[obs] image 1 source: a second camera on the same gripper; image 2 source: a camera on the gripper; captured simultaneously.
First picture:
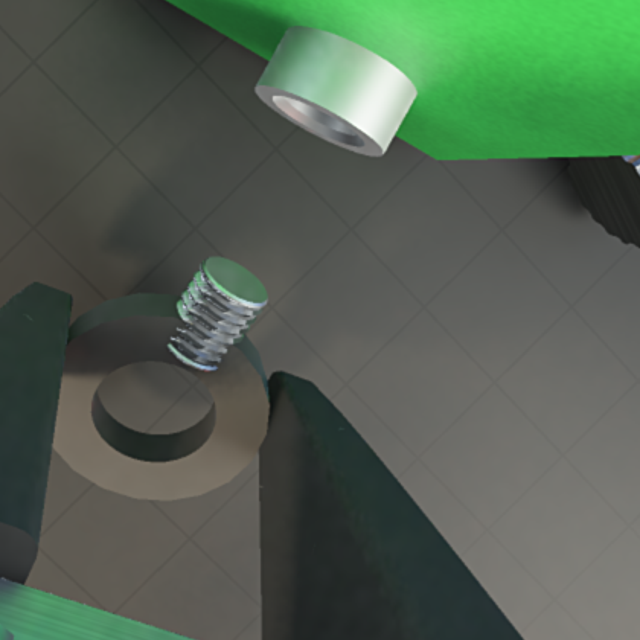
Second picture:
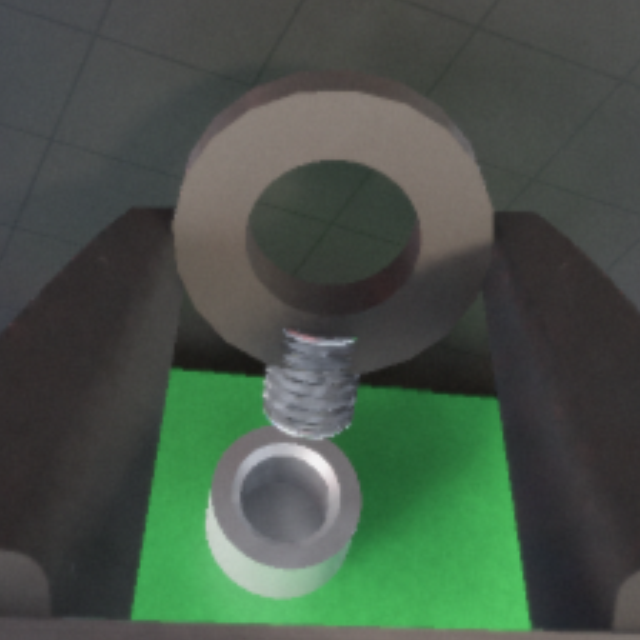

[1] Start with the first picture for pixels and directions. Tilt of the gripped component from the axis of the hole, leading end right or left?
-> right
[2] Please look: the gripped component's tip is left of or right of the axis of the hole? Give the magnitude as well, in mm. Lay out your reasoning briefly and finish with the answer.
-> Leading end at (236, 279), hole at (317, 121)
Gap along the axis ≈ 22.7 mm
Pushed straight in, it lands at (324, 122)
Its miss has a component of 5.7 px right
Scale that way ≈ 7.93 px/mm
Offset = 5.7 / 7.93 = 0.7 mm
Answer: 0.7 mm right
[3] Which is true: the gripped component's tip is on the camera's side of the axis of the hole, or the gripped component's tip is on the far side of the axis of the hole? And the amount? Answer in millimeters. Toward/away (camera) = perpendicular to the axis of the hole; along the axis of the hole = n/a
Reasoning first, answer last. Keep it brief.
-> The first picture: leading end at (236, 279), hole at (317, 121)
The second picture: leading end at (308, 410), hole at (286, 493)
Let g be the gap along the axis, d the offset away from the first picture's camera, and s the offset to the right in the first picture
s ≈ 0.7 mm
In the first picture it looks 22.0 mm out along the axis: 0.98 g + 0.19 d = 22.0
In the second picture it looks 8.6 mm out along the axis: 0.45 g + 0.81 d - 0.39 s = 8.6
Solving: g = 22.8 mm, d = -1.7 mm
Answer: 1.7 mm to the camera's side
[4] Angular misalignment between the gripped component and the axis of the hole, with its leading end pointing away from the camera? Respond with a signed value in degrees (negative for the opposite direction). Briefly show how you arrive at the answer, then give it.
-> If it were straight, the gripped component would be seen about 91° from end-on
It's seen about 114° from end-on
Its back end leans 114 - 91 = 23° away from the camera, so its leading end points towards the camera
Answer: -23
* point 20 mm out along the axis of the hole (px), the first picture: (241, 258)
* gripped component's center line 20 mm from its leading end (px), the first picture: (161, 389)
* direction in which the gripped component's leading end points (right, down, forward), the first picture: [0.46, -0.77, -0.43]
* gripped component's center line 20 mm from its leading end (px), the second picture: (330, 243)
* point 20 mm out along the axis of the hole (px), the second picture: (308, 409)
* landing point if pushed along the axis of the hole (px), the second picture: (283, 506)
